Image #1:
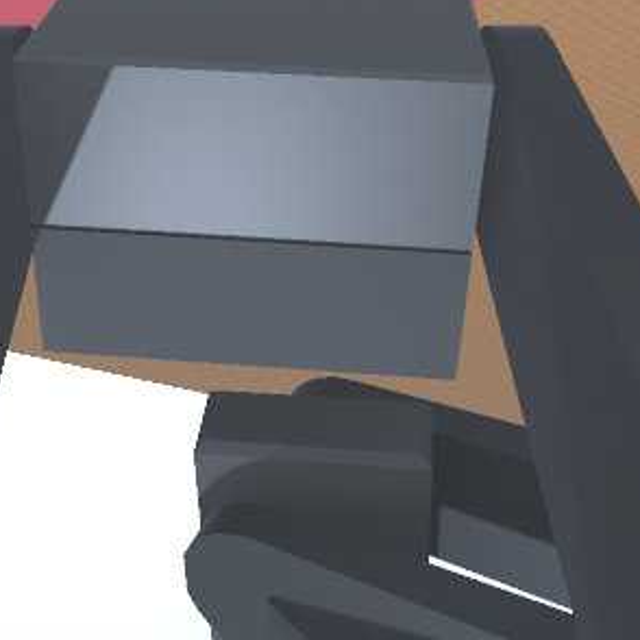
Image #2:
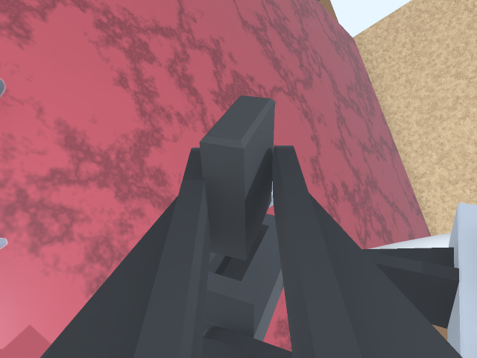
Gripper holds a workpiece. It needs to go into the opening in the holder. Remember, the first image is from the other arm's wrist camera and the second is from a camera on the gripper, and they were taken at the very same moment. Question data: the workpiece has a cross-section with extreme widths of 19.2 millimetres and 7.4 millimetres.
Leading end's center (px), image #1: (314, 420)
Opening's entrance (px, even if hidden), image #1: (257, 289)
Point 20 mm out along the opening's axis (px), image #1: (255, 469)
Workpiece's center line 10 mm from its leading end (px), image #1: (317, 507)
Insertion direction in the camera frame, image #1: [0.01, -0.89, -0.46]
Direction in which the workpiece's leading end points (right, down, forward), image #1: [-0.05, -0.89, -0.46]
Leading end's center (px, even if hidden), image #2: (243, 227)
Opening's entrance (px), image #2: (239, 246)
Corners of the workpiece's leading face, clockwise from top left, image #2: (243, 200), (267, 205), (243, 259), (215, 252)
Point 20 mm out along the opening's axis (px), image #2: (239, 177)
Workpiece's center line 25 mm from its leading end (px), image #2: (241, 121)
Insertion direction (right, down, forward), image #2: [0.00, 0.85, 0.53]
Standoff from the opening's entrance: 10.9 mm
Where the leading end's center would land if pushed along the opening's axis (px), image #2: (243, 263)
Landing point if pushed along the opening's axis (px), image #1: (319, 315)
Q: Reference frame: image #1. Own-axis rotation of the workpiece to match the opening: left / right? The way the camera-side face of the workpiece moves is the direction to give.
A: Right
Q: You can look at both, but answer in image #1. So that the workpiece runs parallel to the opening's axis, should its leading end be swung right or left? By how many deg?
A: Right, 3°
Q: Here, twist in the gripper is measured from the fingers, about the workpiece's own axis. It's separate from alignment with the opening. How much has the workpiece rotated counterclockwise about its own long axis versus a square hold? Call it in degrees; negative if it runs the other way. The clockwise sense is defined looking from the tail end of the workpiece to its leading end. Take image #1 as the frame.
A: -19
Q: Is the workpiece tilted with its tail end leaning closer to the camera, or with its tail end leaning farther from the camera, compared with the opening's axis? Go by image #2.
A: Closer
